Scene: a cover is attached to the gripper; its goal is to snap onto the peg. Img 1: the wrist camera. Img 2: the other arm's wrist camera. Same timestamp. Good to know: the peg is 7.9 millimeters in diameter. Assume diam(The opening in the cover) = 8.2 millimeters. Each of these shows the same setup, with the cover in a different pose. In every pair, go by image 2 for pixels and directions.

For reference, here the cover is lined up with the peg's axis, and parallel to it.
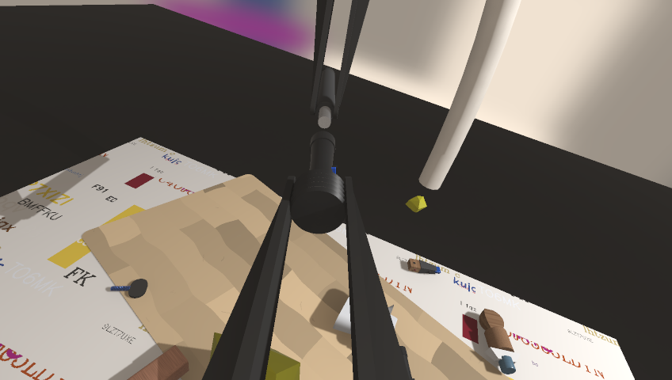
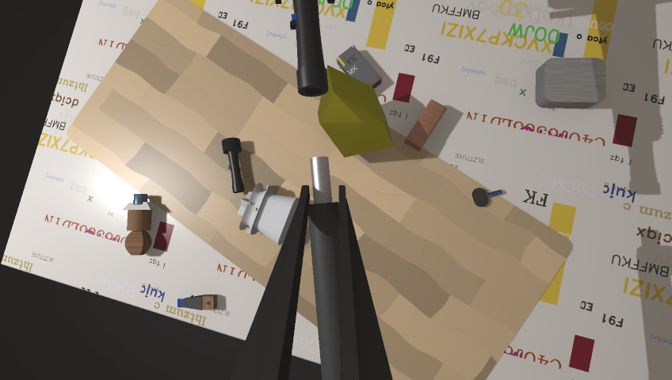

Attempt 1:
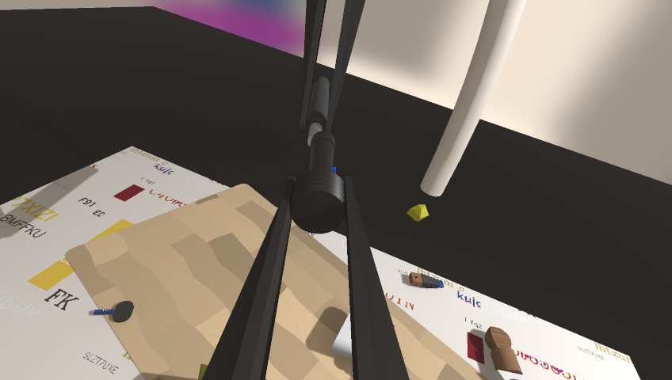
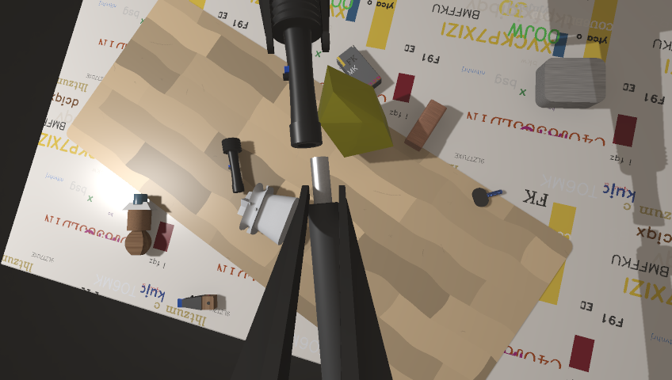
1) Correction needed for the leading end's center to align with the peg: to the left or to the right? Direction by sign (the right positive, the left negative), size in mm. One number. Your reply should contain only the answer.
4.8
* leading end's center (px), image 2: (306, 145)

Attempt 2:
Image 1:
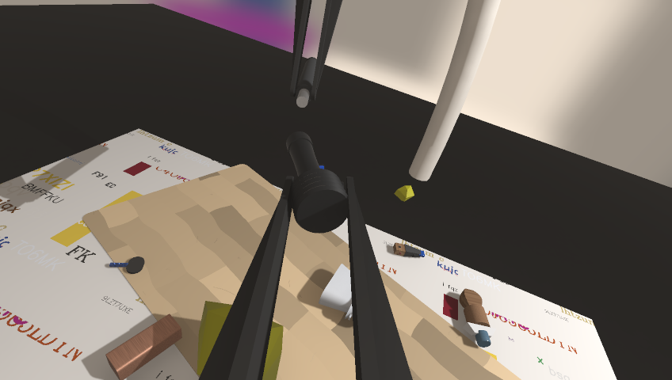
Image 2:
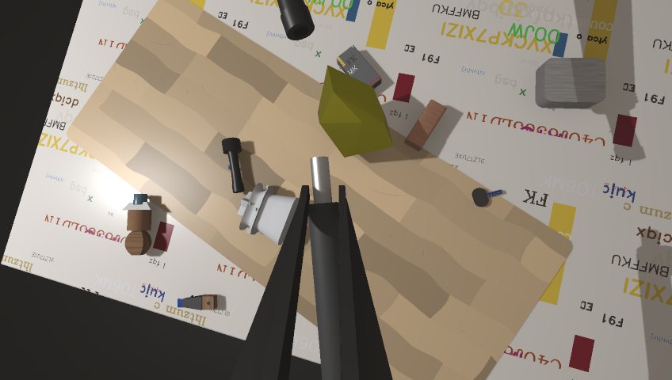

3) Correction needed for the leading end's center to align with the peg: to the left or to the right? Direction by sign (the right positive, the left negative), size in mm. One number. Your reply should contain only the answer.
3.2
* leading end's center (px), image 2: (300, 32)
